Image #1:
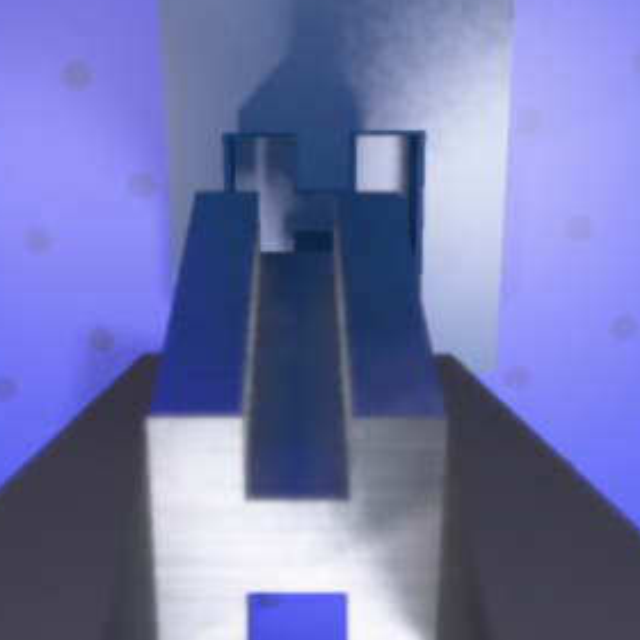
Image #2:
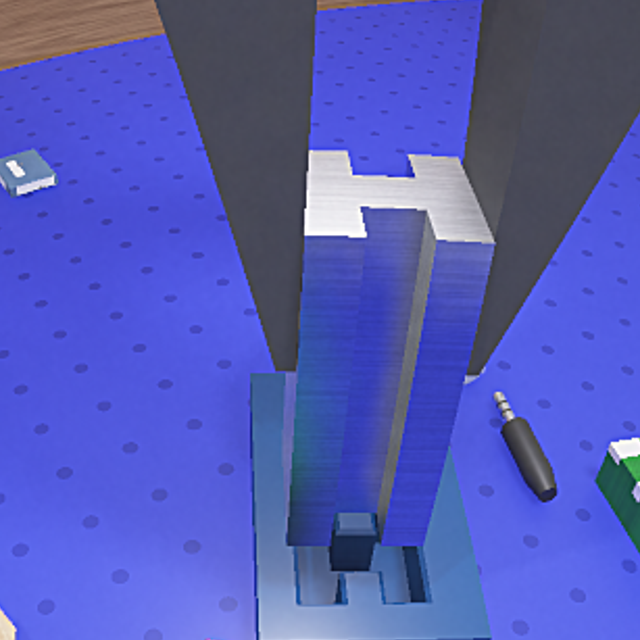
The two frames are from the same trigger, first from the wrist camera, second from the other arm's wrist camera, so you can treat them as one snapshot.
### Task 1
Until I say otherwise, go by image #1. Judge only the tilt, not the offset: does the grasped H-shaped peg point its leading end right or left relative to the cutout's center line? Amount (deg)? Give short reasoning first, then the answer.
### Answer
Leading end at (297, 286)
50 mm back along its center line: (297, 460)
If it were straight, that would be at (297, 460)
The difference has a component of 0.0 px left
At about 9.77 px/mm, that's 0.0 / 9.77 = 0.0 mm
Its rear end leans asin(0.0 / 50) = 0° that way
=> 0°

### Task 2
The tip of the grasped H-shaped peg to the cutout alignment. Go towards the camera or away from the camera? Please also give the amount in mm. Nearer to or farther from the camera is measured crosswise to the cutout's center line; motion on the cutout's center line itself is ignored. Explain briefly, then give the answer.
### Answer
Image #1: leading end at (297, 286), cutout at (324, 229)
Image #2: leading end at (350, 494), cutout at (358, 550)
Let g be the gap along the axis, d the offset away from image #1's camera, and s the offset to the right in image #1
s ≈ -4.0 mm
In image #1 it looks 7.2 mm out along the axis: 0.32 g + 0.95 d + 0.03 s = 7.2
In image #2 it looks 10.6 mm out along the axis: 0.62 g - 0.76 d + 0.19 s = 10.6
Solving: g = 19.7 mm, d = 1.1 mm
=> towards, 1.1 mm
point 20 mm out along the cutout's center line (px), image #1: (327, 277)
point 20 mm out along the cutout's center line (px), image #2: (369, 488)
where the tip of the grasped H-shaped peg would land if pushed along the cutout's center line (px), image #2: (341, 554)
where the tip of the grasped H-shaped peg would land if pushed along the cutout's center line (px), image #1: (297, 238)
